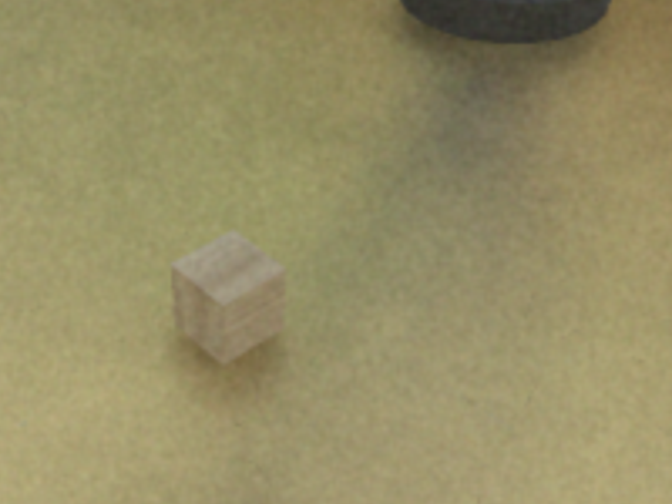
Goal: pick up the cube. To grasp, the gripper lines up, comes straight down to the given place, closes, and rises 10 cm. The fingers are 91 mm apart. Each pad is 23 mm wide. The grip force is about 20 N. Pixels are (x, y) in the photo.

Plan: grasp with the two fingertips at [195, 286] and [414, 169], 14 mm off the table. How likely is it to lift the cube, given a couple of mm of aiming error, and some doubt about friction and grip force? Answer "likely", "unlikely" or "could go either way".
unlikely
